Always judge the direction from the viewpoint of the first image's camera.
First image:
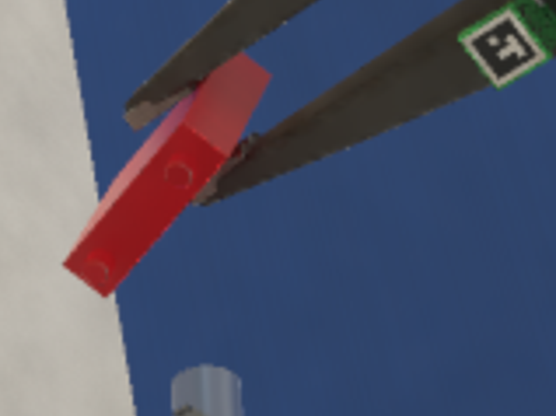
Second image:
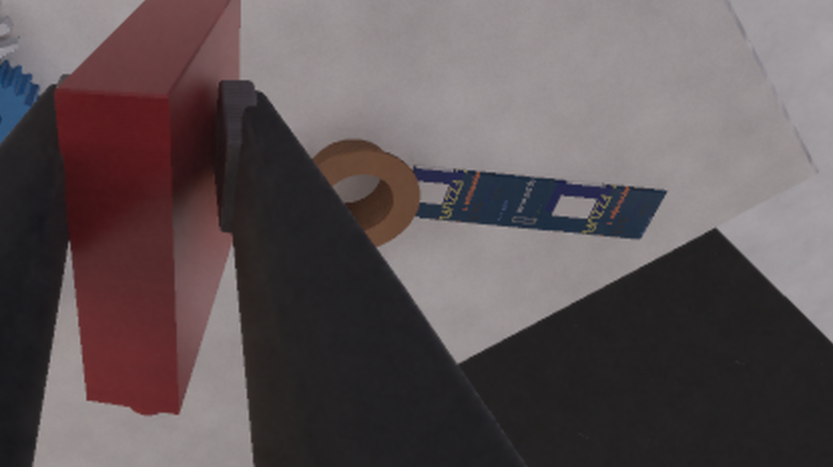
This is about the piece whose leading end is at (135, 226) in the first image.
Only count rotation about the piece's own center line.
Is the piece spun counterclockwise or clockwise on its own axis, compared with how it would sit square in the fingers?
counterclockwise
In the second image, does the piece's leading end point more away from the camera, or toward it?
away
